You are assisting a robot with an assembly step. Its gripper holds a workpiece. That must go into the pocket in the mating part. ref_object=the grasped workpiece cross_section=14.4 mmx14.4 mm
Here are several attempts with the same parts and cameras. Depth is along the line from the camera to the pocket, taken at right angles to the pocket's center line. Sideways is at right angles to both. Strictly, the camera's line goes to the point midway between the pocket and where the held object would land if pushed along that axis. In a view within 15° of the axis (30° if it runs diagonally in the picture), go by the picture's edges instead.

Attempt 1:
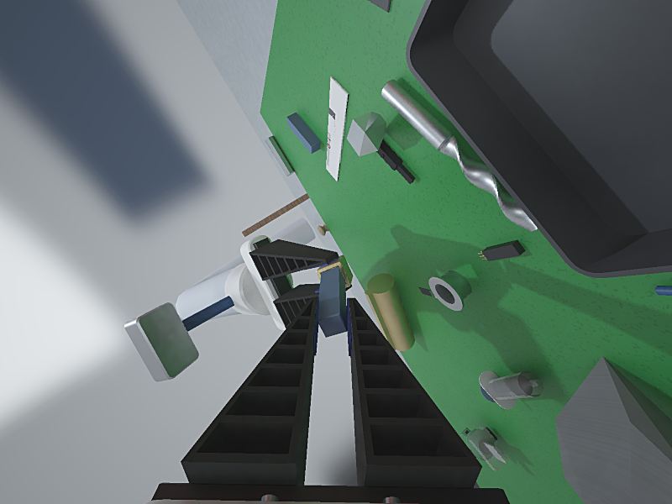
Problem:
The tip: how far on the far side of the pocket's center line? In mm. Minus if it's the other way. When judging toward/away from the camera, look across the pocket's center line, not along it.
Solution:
-1.9
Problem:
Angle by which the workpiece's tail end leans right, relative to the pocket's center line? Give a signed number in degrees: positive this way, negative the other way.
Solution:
13
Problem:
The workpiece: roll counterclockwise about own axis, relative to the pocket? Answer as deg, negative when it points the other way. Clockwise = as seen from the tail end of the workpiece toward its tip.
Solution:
-4
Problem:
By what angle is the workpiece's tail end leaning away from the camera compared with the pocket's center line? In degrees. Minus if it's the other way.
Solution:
9
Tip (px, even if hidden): (333, 276)
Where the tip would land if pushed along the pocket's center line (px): (333, 276)
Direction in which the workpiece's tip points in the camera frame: [0.01, -0.42, 0.91]

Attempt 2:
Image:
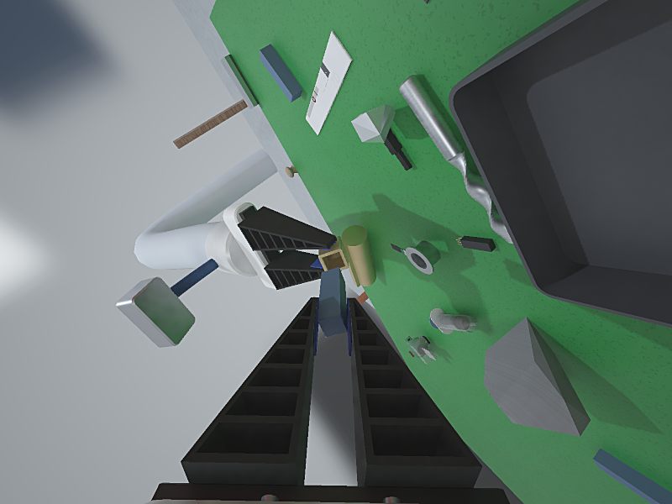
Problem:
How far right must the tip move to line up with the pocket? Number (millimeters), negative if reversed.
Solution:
1.1
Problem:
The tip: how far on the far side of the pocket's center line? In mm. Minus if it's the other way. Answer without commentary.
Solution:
-3.3
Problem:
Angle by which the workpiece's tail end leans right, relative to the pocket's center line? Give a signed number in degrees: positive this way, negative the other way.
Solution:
-2
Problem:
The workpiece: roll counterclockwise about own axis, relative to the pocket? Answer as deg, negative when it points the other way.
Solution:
-1
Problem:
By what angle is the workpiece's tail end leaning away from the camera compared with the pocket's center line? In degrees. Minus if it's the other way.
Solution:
-5
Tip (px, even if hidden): (333, 276)
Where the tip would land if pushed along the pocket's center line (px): (332, 259)
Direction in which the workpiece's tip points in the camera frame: [0.01, -0.42, 0.91]

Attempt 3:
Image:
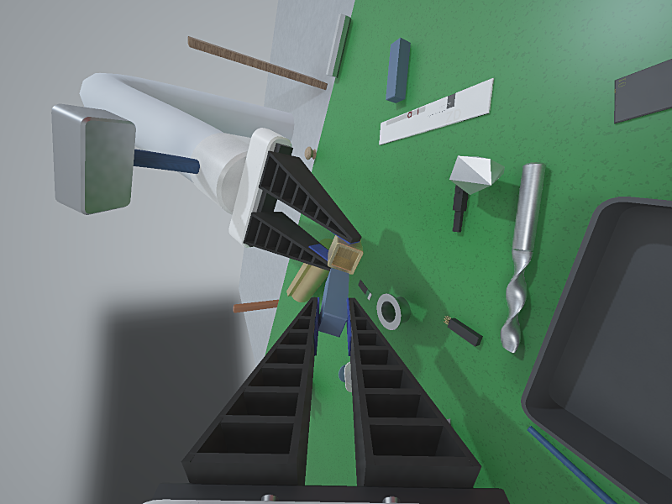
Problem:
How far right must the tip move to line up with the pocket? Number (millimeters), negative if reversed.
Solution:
6.8
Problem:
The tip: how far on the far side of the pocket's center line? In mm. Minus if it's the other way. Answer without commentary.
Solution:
15.4
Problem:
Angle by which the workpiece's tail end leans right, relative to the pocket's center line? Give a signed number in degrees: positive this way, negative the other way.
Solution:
-4
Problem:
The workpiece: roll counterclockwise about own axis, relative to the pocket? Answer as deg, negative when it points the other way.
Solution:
4
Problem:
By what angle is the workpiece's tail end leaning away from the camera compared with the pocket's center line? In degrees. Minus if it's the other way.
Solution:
-1
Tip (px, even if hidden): (337, 277)
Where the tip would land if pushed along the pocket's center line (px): (337, 277)
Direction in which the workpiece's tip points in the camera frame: [0.07, -0.40, 0.92]

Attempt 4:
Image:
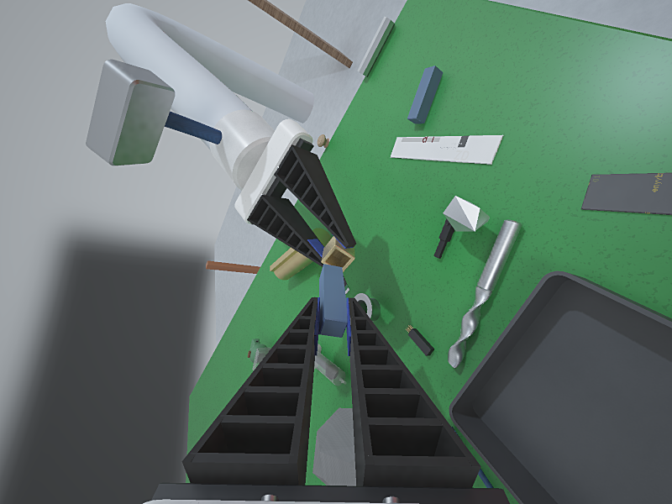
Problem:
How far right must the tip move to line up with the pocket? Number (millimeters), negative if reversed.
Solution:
5.1
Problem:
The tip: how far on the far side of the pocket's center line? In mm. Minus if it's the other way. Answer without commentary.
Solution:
-3.0
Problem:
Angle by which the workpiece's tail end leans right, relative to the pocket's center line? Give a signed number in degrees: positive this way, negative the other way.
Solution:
5
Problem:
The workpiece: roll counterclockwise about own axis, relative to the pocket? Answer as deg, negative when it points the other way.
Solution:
21
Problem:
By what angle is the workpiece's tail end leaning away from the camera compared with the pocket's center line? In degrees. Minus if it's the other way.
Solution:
2
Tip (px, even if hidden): (330, 272)
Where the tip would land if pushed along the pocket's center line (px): (332, 256)
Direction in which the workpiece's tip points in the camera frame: [-0.04, -0.51, 0.86]

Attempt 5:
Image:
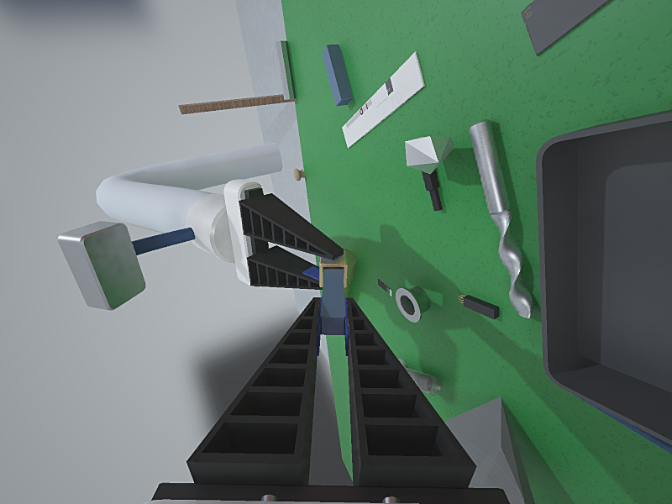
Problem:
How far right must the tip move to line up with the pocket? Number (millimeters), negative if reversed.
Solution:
0.0
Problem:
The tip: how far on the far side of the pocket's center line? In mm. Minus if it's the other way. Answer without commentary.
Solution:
0.0
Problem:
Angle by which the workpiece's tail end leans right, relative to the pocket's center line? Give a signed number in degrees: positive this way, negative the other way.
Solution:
0
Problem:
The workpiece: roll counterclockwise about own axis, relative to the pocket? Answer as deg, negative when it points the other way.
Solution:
0
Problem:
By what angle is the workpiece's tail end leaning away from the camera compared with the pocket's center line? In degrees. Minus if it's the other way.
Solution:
0
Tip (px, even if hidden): (333, 276)
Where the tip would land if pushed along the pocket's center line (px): (333, 276)
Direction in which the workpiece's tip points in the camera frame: [0.01, -0.42, 0.91]

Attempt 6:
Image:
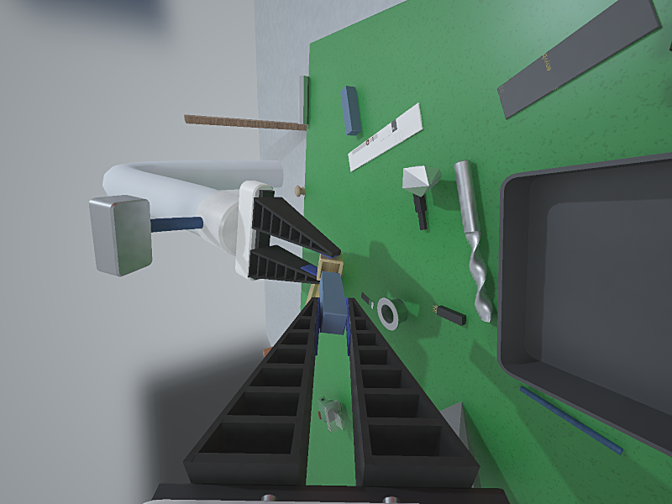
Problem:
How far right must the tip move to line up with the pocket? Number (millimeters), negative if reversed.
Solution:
0.4
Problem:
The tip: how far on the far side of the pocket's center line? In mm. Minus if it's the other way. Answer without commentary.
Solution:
-5.6
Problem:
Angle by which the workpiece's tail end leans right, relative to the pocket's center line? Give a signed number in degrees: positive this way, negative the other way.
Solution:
3
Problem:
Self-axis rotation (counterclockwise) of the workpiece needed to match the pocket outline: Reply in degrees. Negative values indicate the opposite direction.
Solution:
1
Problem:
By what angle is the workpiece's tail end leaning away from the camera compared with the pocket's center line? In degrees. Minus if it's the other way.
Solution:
2
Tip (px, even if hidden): (329, 280)
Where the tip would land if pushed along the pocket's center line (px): (329, 265)
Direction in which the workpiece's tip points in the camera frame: [-0.06, -0.35, 0.94]

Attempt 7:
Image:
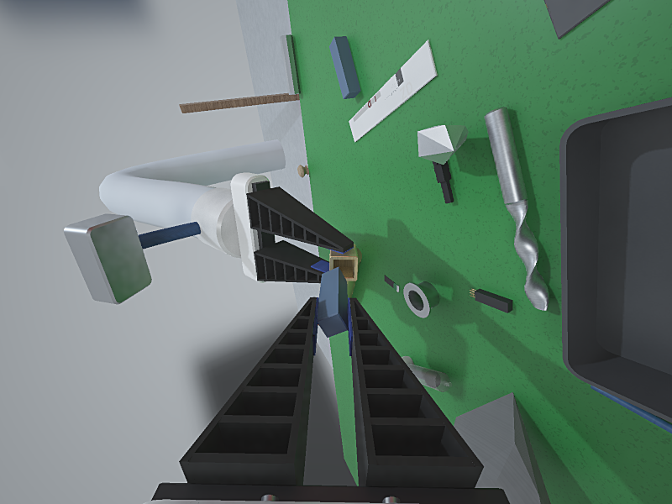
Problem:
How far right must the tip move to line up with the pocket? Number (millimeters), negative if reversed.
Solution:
7.2
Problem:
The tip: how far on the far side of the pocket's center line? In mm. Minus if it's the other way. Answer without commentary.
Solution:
6.8
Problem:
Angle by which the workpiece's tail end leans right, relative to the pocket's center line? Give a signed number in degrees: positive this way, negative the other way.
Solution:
-1
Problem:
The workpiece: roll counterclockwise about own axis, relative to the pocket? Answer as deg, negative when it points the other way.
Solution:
28
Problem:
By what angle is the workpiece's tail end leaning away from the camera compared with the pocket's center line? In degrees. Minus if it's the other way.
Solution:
-1
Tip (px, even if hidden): (334, 277)
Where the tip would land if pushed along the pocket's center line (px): (334, 277)
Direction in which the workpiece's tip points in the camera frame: [0.03, -0.41, 0.91]

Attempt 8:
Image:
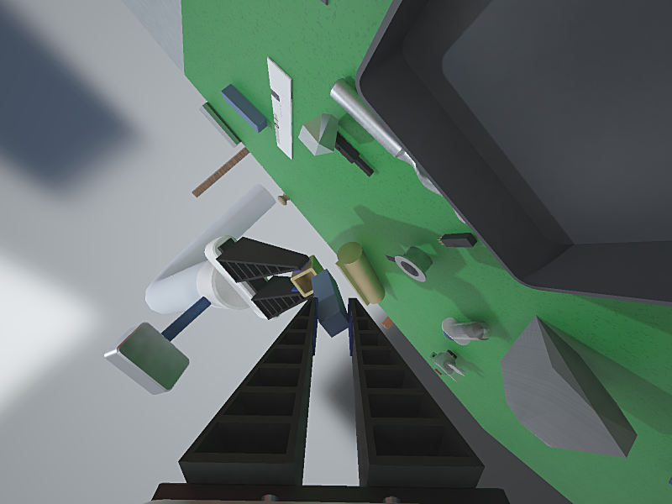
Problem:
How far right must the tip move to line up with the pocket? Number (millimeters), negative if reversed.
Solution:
-12.1
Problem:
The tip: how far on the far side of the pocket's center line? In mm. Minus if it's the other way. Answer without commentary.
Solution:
-9.4
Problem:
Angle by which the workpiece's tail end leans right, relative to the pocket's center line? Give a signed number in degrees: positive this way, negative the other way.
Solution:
8
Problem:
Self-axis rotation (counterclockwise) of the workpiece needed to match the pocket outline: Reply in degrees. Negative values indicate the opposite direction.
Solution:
-1
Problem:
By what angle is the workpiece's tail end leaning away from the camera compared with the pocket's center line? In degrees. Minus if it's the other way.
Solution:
-4
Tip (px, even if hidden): (323, 279)
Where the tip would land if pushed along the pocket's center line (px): (323, 274)
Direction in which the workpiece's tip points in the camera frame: [-0.16, -0.35, 0.92]
